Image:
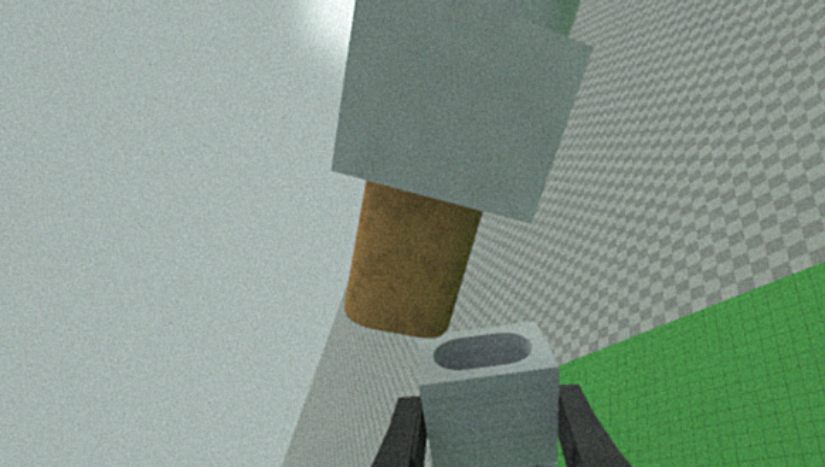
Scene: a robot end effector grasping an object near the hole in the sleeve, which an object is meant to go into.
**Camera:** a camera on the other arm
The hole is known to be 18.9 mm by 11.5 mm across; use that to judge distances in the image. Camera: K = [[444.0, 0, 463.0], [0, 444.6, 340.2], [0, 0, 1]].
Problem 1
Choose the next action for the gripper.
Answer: Swing the object's back end 21° to the left, pivoting on its tip. Turn it 2° clockwise, as seen from its back end. Shift the object 14.1 mm to the right and 6.4 mm away from the viewer. Then guide it straight in.
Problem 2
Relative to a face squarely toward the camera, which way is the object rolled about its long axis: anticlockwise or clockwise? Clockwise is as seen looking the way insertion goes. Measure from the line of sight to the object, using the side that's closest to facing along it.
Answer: anticlockwise
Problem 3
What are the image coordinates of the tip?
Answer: [396, 320]
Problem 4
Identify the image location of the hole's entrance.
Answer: [482, 350]
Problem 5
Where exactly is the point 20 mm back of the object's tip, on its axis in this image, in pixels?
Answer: [426, 196]
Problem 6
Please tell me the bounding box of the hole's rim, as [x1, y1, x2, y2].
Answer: [433, 332, 532, 370]
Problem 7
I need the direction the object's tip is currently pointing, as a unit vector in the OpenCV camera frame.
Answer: [-0.27, 0.86, 0.44]
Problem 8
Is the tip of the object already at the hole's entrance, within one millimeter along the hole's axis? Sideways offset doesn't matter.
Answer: no
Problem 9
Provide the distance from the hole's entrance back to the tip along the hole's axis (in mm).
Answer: 11.8 mm
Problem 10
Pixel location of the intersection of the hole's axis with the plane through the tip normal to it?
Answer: [478, 293]
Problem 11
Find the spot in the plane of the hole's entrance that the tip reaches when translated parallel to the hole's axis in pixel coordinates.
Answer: [407, 380]
